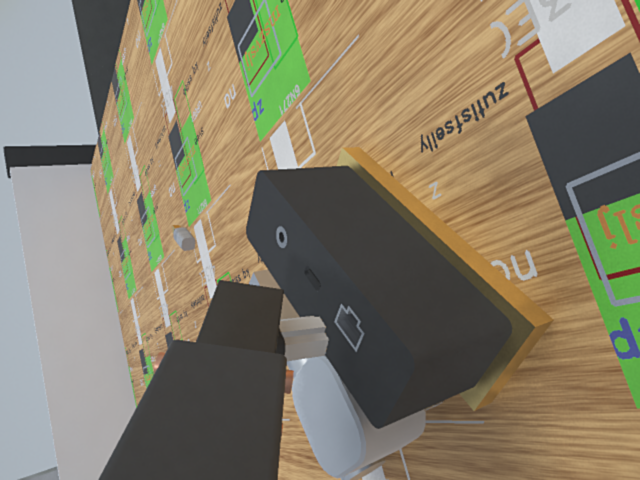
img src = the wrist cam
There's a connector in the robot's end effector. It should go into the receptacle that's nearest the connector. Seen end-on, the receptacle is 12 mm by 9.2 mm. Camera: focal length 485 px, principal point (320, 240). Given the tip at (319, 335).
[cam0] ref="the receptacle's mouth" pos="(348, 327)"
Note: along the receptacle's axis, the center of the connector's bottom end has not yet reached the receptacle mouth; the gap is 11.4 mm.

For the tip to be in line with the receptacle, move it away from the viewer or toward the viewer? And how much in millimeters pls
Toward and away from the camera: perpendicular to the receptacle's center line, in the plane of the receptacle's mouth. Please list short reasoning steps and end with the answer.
Tip at (319, 335), receptacle at (348, 327)
Gap along the axis ≈ 11.4 mm
Pushed straight in, it lands at (348, 327)
Its miss has a component of 0.1 px away from the viewer
Scale that way ≈ 1.69 px/mm
Offset = 0.1 / 1.69 = 0.1 mm
Answer: 0.1 mm toward

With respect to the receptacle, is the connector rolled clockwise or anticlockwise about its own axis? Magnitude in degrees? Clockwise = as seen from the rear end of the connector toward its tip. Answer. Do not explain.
8 degrees anticlockwise

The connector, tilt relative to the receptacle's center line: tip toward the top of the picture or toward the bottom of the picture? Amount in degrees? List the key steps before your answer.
Tip at (319, 335)
10 mm back along its center line: (290, 339)
If it were straight, that would be at (292, 342)
The difference has a component of 4.2 px toward the top of the picture
At about 3.32 px/mm, that's 4.2 / 3.32 = 1.3 mm
Its rear end leans asin(1.3 / 10) = 7° that way, so its tip points toward the bottom of the picture
Answer: 7 degrees down

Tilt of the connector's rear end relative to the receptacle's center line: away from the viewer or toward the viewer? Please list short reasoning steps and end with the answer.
Tip at (319, 335)
10 mm back along its center line: (290, 339)
If it were straight, that would be at (292, 342)
The difference has a component of 1.3 px away from the viewer
At about 1.49 px/mm, that's 1.3 / 1.49 = 0.9 mm
Its rear end leans asin(0.9 / 10) = 5° that way, so its tip points toward the viewer
Answer: away
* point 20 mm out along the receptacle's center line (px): (296, 342)
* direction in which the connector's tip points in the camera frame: [0.90, -0.03, 0.44]
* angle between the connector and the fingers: 66 degrees
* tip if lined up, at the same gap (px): (319, 335)
